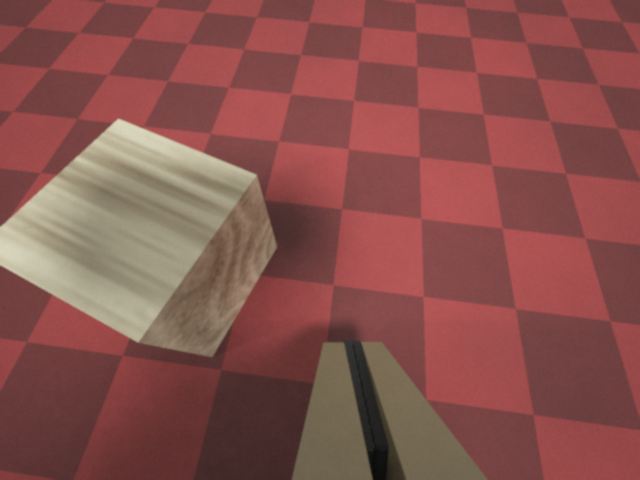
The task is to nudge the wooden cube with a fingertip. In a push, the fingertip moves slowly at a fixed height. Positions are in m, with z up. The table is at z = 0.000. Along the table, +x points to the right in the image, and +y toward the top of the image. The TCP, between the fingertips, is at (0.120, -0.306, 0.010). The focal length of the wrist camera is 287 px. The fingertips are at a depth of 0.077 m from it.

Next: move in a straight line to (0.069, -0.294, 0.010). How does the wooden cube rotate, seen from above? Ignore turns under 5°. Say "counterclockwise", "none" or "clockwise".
clockwise

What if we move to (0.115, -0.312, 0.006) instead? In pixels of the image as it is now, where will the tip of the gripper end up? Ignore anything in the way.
(332, 380)
